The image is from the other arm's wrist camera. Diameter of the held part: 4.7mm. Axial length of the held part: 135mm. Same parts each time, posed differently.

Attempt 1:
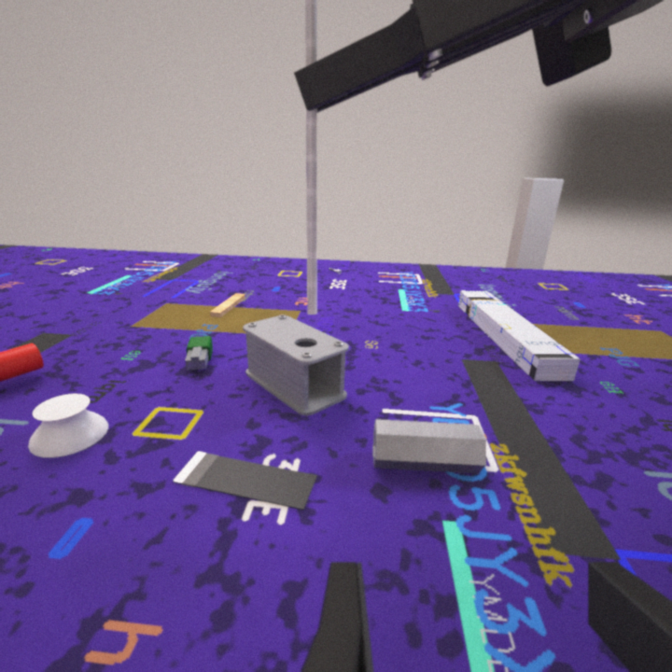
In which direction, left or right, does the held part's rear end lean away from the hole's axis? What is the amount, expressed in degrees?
0 degrees
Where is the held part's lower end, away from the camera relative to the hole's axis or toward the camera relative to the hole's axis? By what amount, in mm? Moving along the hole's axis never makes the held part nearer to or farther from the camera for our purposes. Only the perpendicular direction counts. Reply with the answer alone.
Toward, 8 mm
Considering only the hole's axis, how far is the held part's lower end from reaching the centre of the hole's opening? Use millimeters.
20 mm

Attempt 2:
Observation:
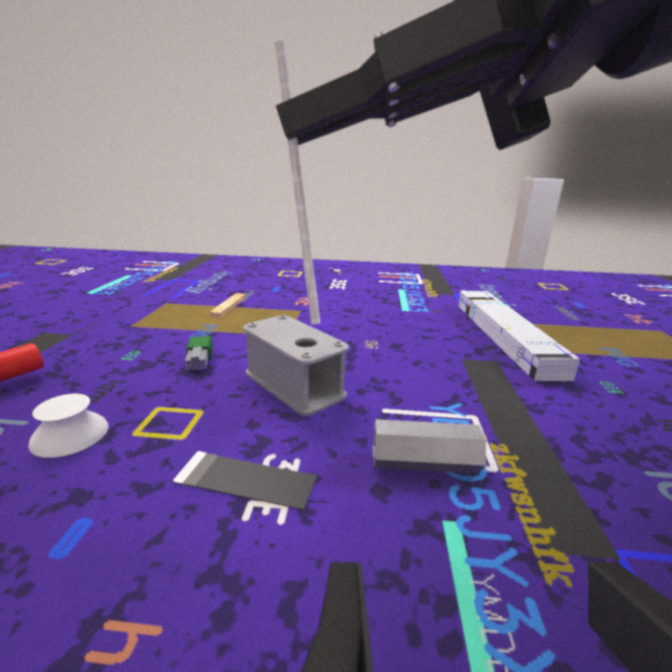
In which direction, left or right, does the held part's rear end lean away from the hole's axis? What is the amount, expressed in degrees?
Left, 8 degrees
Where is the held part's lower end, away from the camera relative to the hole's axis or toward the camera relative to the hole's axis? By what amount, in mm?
Toward, 6 mm
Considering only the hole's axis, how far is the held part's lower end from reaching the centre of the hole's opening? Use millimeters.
14 mm

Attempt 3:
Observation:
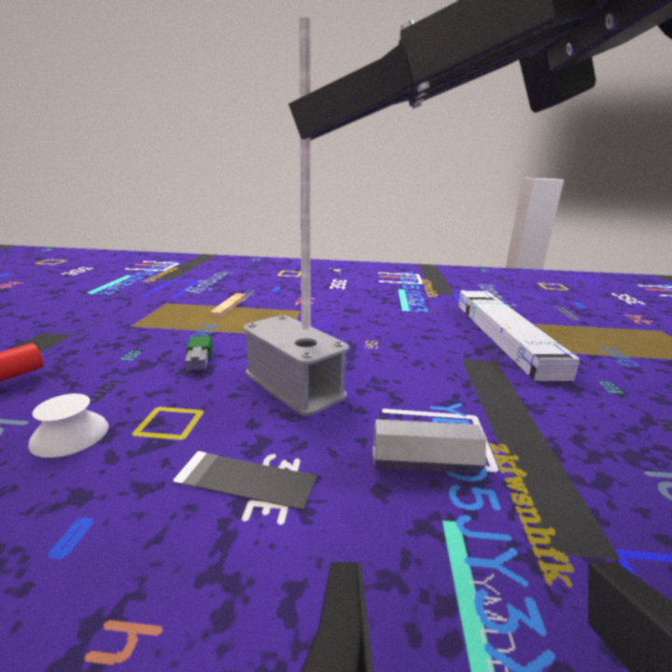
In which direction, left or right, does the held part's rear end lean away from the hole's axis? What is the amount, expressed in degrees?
0 degrees
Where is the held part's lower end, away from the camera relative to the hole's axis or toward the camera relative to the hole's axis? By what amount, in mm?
0 mm
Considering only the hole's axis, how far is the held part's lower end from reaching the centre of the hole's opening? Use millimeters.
8 mm

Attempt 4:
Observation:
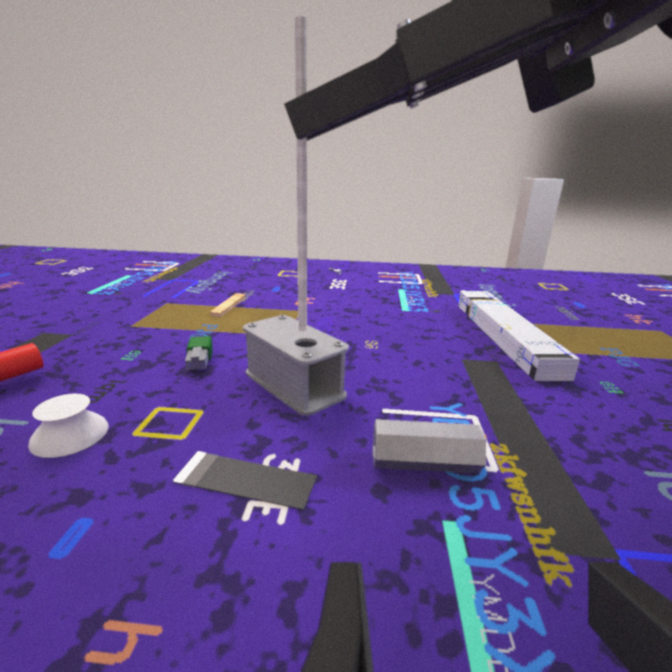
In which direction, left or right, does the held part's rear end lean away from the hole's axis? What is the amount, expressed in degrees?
0 degrees
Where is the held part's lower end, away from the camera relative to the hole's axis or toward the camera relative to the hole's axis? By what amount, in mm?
Toward, 1 mm
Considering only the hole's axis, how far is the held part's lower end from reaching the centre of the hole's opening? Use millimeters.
8 mm

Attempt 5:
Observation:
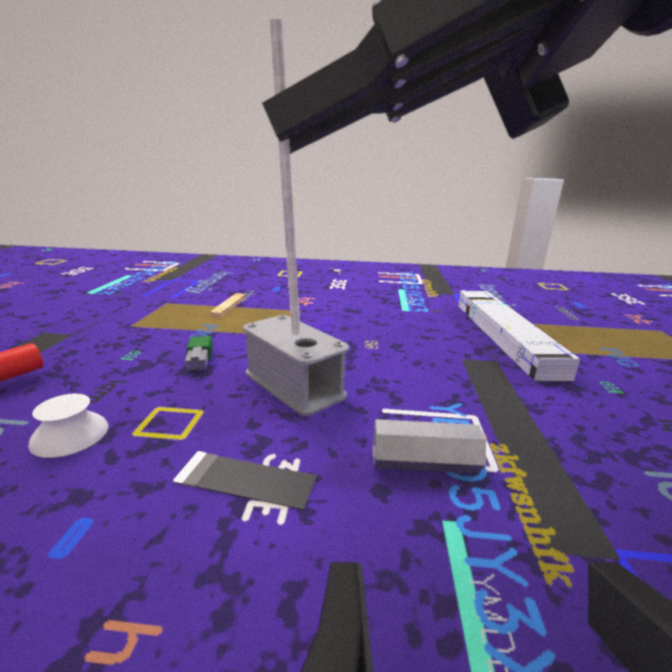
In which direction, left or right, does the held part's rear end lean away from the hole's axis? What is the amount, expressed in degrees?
Left, 3 degrees
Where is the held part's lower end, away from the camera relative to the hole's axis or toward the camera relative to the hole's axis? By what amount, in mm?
Away, 1 mm
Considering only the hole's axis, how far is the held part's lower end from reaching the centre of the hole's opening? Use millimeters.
5 mm

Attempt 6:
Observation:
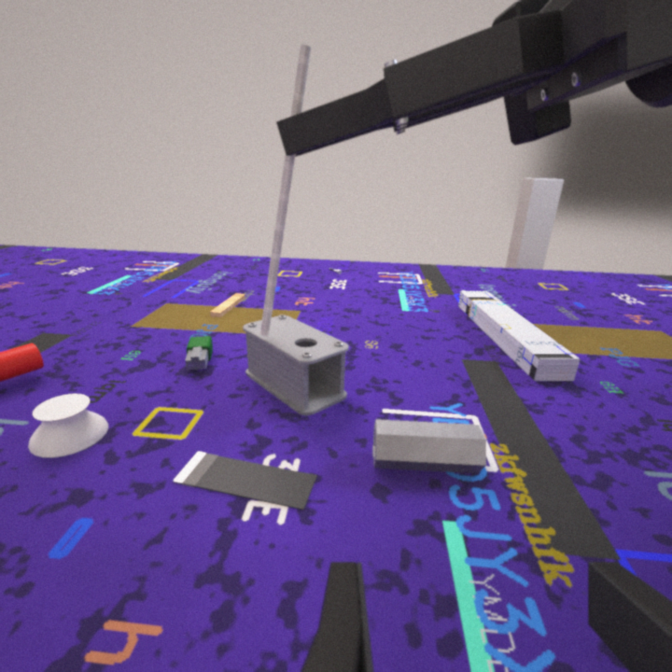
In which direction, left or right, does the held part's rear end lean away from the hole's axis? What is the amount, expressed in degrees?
Right, 10 degrees
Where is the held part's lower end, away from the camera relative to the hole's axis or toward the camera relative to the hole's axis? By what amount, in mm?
Away, 6 mm
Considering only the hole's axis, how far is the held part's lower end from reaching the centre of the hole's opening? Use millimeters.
3 mm

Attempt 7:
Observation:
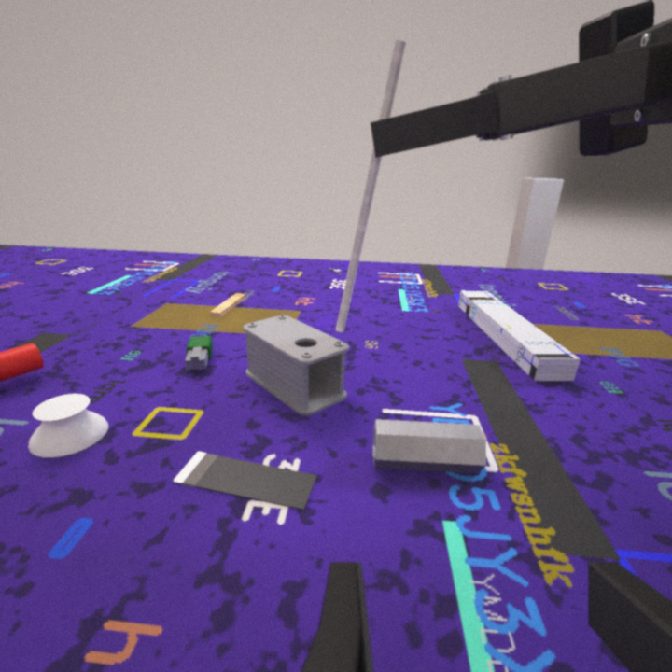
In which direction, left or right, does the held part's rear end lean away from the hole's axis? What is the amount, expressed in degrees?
Right, 9 degrees
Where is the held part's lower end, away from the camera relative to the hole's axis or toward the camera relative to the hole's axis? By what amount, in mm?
Away, 9 mm
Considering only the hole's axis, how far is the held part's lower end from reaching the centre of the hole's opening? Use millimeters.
4 mm

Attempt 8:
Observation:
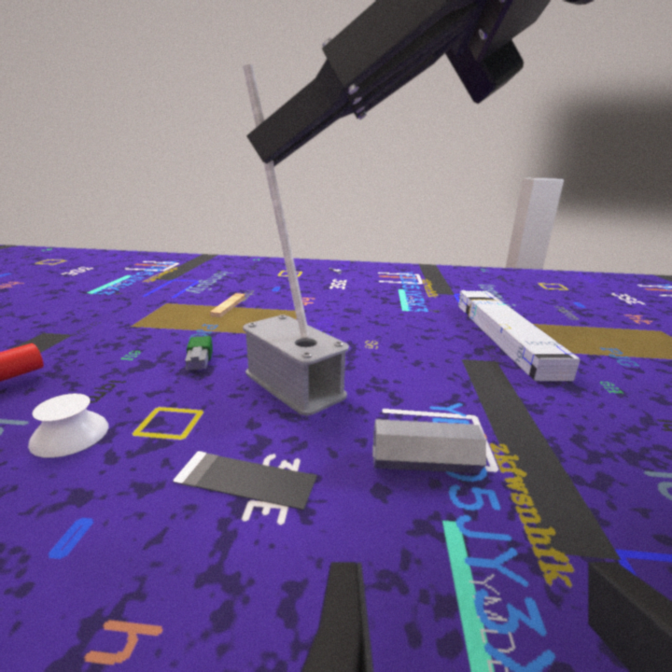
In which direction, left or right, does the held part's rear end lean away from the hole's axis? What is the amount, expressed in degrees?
Left, 11 degrees
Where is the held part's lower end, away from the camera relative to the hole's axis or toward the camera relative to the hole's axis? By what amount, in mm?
Away, 7 mm
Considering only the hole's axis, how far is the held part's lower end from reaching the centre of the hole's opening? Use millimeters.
1 mm
